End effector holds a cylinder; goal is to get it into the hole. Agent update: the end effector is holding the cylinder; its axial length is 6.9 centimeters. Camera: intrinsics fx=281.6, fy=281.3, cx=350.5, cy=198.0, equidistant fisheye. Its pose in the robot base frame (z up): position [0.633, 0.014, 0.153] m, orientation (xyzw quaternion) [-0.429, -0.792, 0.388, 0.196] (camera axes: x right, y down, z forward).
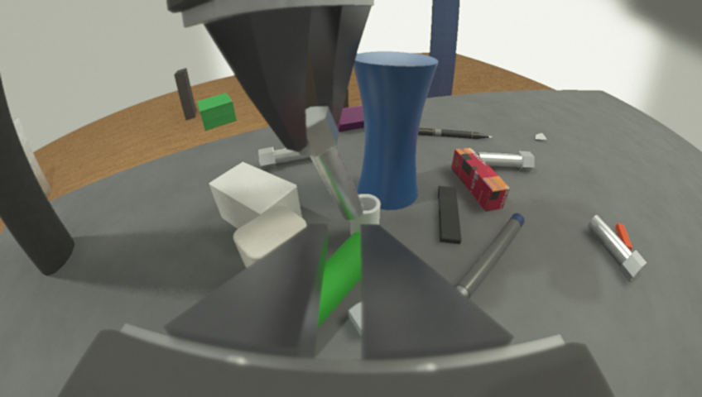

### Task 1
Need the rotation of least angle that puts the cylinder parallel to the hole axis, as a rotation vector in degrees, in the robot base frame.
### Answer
[-11, -14, 0]
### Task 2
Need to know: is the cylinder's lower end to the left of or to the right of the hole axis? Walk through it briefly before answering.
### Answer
Lower end at [352, 211], hole at [364, 203]
Gap along the axis ≈ 4.8 mm
Pushed straight in, it lands at [352, 216]
Its miss has a component of 12.1 px to the left
Scale that way ≈ 1.54 px/mm
Offset = 12.1 / 1.54 = 7.9 mm
Final answer: Left
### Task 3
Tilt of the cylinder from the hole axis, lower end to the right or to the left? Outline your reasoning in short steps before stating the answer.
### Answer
Lower end at [352, 211]
50 mm back along its center line: [321, 147]
If it were straight, that would be at [350, 138]
The difference has a component of 28.9 px to the left
At about 1.94 px/mm, that's 28.9 / 1.94 = 14.9 mm
Its top leans asin(14.9 / 50) = 17° that way, so its lower end points to the right
Final answer: Right
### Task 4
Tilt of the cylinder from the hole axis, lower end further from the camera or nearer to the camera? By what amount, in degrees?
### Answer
Further, 6°
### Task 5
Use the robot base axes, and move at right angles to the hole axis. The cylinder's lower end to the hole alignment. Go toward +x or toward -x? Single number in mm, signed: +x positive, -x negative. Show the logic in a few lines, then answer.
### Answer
Move to the right ≈ 7.9 mm, along [-0.54, 0.84, 0.00]
Move further from the camera ≈ 13.6 mm, along [-0.84, -0.54, 0.00]
x: 7.9 × -0.54 + 13.6 × -0.84 = -15.7 mm
Final answer: -15.7
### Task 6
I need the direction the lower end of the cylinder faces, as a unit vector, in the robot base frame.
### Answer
[-0.25, 0.20, -0.95]
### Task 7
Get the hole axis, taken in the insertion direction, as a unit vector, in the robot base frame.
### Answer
[0.00, 0.00, -1.00]
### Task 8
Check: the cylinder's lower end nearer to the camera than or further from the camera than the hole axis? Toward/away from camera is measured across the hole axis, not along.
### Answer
Nearer
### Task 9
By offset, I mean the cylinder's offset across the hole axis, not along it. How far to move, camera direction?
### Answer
13.6 mm away from the camera.
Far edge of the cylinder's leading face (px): [352, 202]
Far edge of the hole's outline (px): [364, 196]
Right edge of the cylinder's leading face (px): [363, 208]
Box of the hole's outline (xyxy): [353, 196, 375, 210]
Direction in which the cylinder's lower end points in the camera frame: [0.32, 0.68, 0.66]
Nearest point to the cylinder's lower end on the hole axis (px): [365, 197]
